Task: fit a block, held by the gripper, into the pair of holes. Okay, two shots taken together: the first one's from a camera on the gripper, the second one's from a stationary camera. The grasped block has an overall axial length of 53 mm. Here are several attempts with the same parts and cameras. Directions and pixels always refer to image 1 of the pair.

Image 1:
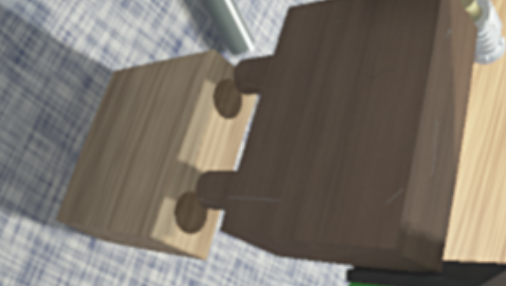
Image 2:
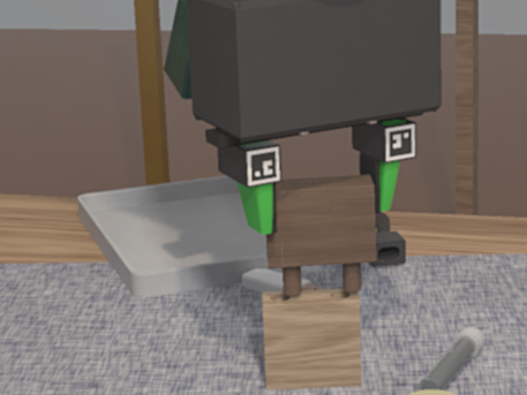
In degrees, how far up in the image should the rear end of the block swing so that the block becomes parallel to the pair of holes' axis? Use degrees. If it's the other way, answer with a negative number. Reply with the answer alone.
1
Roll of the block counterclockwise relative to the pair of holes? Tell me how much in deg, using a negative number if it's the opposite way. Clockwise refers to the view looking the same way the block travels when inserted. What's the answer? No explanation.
1
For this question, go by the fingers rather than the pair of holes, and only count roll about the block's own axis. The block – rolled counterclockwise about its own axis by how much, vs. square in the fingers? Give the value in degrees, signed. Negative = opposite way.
-24
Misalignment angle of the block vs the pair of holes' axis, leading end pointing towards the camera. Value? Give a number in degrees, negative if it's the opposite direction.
0
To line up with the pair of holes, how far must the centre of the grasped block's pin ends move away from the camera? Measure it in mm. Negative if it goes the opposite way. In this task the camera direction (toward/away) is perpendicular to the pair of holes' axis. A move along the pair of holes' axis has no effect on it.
-3.2
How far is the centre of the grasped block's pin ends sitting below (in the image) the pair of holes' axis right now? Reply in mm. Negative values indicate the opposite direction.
-4.8
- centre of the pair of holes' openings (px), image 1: (210, 153)
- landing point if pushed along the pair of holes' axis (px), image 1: (219, 131)

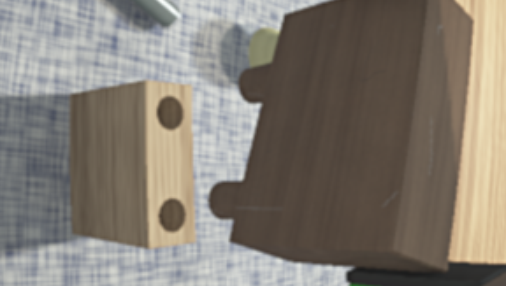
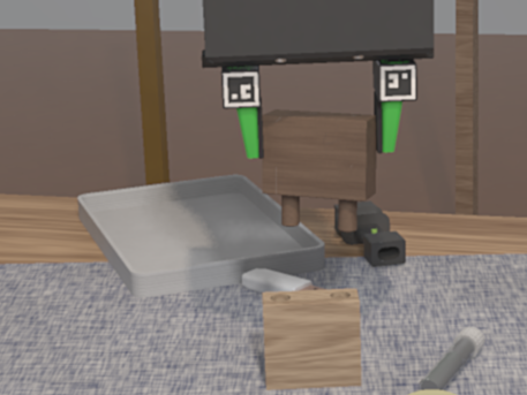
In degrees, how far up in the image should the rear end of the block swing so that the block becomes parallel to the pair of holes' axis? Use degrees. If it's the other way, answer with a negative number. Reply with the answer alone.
-2
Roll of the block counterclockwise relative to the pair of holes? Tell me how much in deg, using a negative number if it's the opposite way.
-21
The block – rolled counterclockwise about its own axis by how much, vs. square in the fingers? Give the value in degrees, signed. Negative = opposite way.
-21
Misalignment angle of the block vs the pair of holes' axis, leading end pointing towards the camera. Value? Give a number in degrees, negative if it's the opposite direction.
-5
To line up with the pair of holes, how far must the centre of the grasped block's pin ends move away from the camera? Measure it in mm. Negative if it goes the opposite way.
6.0
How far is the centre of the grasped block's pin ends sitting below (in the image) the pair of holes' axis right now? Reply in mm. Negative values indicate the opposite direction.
-5.2
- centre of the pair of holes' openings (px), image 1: (170, 164)
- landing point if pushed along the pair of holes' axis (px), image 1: (152, 145)

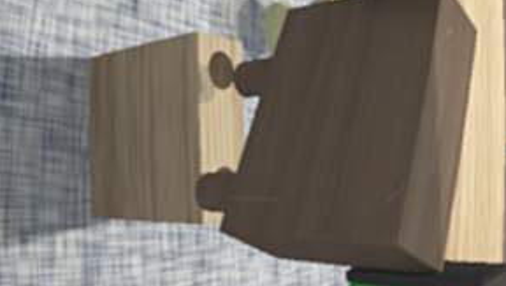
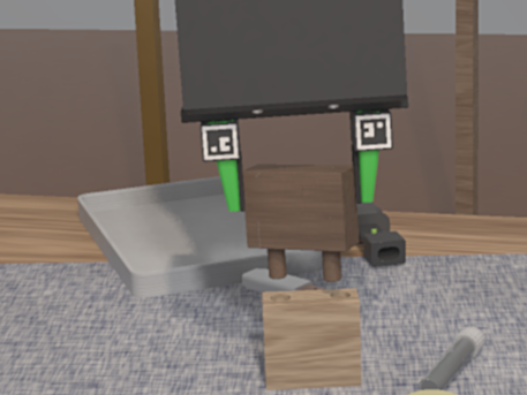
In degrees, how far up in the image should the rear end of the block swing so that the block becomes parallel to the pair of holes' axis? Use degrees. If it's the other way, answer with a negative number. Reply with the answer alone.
1
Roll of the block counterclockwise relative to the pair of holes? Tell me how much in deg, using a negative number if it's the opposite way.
-25
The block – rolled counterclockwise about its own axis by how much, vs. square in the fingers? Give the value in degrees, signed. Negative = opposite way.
-25
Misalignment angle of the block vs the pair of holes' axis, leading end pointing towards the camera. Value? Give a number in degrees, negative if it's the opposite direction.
-6
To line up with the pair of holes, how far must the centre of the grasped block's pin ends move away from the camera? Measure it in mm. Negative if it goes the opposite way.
6.6
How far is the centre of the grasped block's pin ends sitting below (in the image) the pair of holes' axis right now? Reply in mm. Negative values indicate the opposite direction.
1.4
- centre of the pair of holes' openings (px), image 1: (223, 127)
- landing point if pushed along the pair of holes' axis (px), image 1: (205, 135)

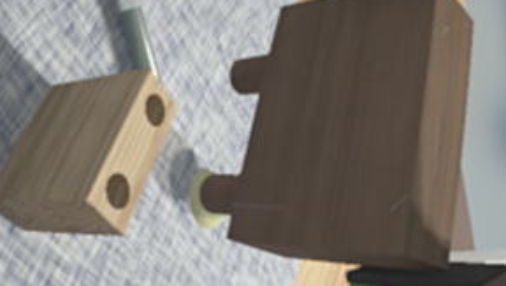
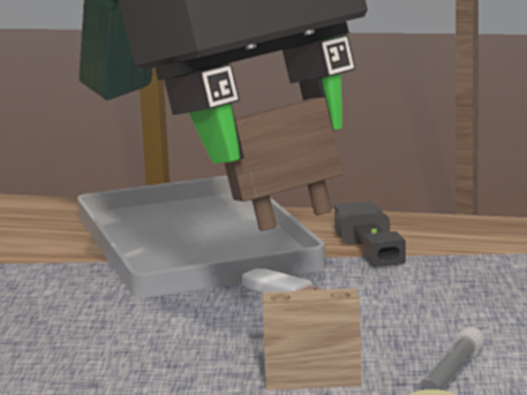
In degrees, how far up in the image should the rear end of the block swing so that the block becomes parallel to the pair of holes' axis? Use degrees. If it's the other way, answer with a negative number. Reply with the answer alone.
1
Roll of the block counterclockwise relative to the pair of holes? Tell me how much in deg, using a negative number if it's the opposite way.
18
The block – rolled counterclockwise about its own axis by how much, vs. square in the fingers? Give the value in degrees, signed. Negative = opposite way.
-20
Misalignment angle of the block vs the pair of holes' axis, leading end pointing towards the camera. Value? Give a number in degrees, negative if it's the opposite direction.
-15
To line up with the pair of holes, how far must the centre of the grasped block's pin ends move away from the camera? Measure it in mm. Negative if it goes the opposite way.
10.0
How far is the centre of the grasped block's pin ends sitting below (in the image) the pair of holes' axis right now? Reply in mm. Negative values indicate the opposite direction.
-1.9
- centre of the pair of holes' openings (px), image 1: (137, 148)
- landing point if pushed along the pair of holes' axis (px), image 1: (112, 143)

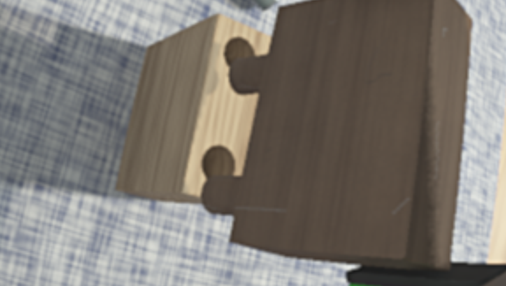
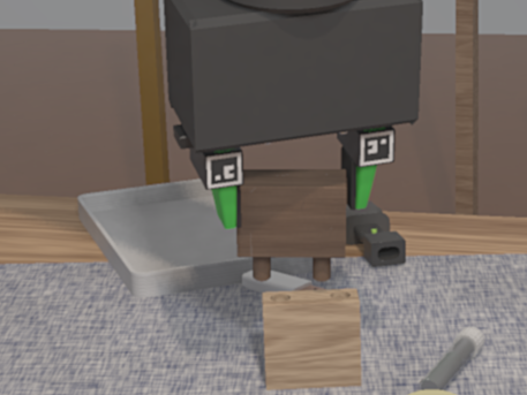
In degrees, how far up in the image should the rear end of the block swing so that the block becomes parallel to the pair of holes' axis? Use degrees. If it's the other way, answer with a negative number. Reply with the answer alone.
4
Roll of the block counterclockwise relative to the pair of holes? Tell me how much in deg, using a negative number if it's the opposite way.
-4
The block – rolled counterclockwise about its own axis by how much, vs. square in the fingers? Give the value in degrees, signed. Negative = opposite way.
-18
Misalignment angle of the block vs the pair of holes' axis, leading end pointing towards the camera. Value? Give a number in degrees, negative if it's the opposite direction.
11
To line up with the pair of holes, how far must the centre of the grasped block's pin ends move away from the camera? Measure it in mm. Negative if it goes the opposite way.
7.3
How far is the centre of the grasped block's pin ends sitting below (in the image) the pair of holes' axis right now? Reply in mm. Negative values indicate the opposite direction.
5.8
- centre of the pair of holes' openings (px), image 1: (229, 108)
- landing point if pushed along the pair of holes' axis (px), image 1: (207, 137)
